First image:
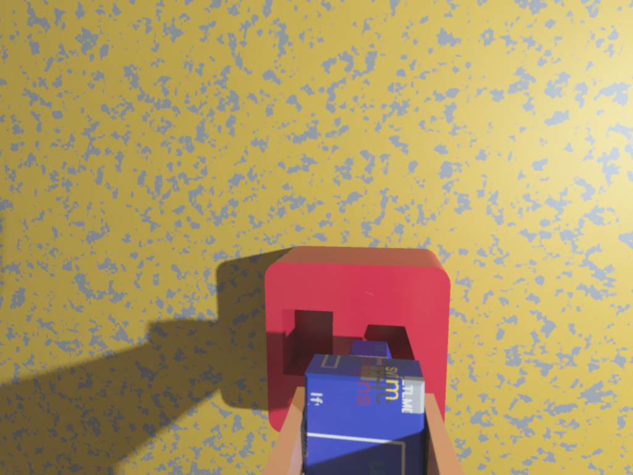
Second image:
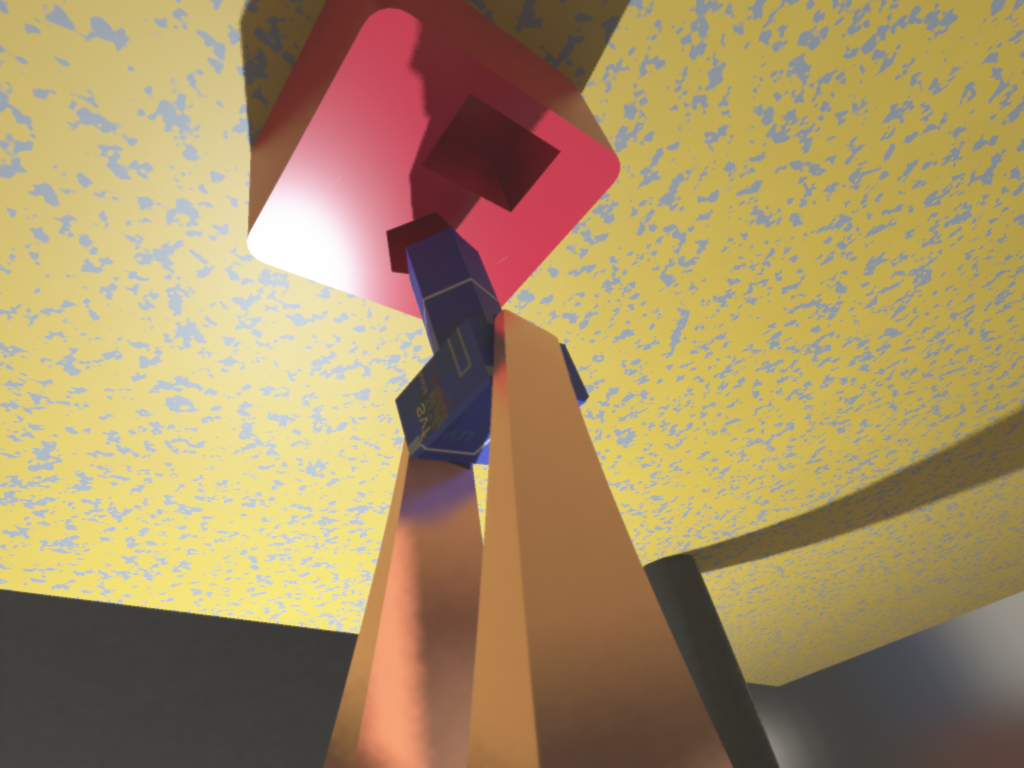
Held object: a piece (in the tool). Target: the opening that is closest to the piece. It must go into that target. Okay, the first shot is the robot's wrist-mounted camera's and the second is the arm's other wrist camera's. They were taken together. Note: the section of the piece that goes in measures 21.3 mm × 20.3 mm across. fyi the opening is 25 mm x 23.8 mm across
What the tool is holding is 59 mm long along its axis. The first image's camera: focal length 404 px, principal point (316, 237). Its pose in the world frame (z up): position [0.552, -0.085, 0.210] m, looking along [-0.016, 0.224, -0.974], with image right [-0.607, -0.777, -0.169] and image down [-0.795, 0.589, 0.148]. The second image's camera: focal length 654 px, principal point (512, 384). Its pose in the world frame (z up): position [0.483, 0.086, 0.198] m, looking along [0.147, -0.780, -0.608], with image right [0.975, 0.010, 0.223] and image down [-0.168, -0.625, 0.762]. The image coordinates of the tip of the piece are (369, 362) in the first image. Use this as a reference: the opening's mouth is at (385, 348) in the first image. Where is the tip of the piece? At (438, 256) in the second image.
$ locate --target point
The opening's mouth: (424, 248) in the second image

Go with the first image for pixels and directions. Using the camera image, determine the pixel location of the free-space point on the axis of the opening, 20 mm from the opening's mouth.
(385, 370)
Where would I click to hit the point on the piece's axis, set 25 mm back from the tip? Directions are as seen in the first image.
(367, 386)
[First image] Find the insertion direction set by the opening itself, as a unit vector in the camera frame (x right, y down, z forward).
[0.17, -0.15, 0.97]
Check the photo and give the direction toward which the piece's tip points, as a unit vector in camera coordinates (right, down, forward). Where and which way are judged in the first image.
[0.16, -0.03, 0.99]
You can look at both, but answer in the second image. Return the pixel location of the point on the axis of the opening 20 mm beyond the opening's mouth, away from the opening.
(434, 293)
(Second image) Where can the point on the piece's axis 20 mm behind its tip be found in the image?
(457, 308)
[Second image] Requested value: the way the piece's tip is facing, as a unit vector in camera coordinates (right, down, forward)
[-0.31, -0.79, 0.53]
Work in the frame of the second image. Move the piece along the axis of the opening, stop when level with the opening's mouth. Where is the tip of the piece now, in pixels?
(432, 231)
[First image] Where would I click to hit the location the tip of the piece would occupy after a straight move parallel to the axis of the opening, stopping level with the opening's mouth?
(370, 350)
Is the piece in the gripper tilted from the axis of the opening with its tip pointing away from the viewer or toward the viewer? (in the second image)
toward
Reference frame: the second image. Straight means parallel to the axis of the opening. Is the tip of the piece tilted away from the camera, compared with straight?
No
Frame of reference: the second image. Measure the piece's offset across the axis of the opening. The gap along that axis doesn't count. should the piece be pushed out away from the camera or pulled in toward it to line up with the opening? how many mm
pushed out away from the camera, 5.5 mm
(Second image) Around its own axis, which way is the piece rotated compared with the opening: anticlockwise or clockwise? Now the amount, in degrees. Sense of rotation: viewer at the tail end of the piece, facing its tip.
0.3° anticlockwise
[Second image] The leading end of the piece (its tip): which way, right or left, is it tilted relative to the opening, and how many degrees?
Left, 4.8°
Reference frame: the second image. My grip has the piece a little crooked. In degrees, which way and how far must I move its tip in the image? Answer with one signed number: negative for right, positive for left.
-4.8°
